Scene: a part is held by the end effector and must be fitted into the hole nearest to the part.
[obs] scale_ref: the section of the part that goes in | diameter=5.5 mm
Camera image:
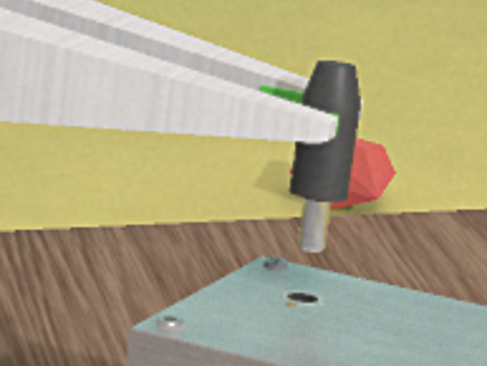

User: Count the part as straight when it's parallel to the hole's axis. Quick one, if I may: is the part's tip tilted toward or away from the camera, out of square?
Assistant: Toward

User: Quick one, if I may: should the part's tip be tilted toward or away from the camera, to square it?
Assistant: Away

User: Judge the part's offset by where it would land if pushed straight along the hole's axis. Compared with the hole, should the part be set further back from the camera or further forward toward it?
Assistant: Further forward

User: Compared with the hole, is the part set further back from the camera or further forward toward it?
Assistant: Further back
